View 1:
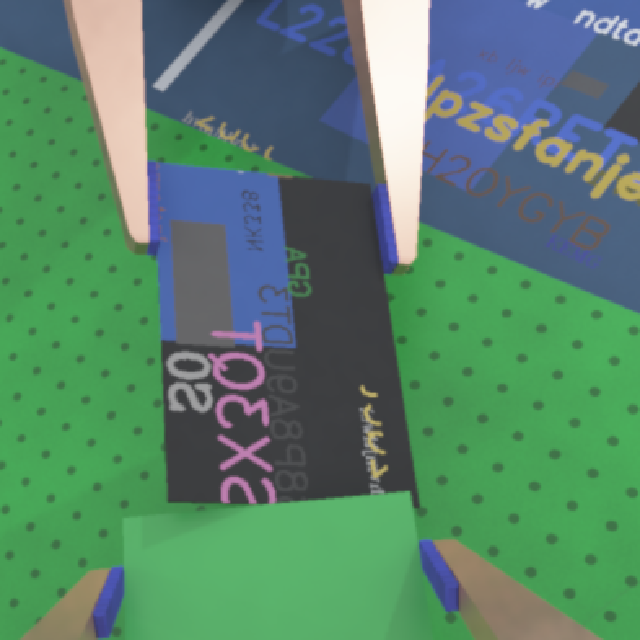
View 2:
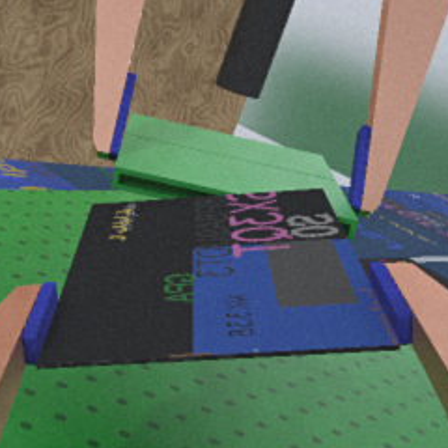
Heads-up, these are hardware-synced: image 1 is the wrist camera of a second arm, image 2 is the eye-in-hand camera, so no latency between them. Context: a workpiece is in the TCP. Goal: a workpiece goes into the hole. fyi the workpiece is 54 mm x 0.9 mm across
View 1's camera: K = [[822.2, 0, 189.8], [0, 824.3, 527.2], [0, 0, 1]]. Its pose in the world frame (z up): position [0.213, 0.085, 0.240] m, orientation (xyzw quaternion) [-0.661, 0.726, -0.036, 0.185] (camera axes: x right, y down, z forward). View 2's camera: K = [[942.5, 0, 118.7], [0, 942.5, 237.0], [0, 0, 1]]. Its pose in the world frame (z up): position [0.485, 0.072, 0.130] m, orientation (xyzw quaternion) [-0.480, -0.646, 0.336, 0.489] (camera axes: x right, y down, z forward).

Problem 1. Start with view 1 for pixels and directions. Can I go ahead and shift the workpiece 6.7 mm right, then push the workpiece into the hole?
Not yet. That move goes the wrong way. Turn the workpiece 17 degrees clockwise, as seen from its rear end. Shift the workpiece 6.7 mm left. Then slide it straight in.
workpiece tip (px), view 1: [297, 505]
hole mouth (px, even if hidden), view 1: [264, 509]
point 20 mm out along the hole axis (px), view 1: [257, 422]
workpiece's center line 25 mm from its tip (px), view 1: [286, 397]
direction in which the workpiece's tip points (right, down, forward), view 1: [0.05, 0.94, -0.34]
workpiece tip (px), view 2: [206, 197]
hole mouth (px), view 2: [234, 204]
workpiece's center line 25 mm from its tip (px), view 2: [208, 230]
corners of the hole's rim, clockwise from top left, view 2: [119, 173], [351, 224], [348, 235], [117, 183]
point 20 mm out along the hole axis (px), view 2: [238, 231]
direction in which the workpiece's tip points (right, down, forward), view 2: [0.07, -0.32, 0.95]
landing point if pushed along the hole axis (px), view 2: [206, 197]
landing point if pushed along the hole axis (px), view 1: [297, 506]
